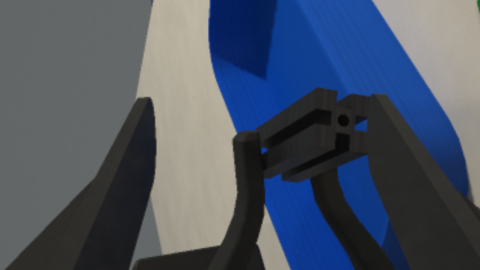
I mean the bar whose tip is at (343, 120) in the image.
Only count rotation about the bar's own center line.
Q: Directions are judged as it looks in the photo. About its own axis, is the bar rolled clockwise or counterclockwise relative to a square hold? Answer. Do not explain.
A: Clockwise
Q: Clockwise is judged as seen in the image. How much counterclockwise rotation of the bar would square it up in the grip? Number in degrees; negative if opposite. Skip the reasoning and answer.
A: 16
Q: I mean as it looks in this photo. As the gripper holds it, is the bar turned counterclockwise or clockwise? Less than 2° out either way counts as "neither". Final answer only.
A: Clockwise
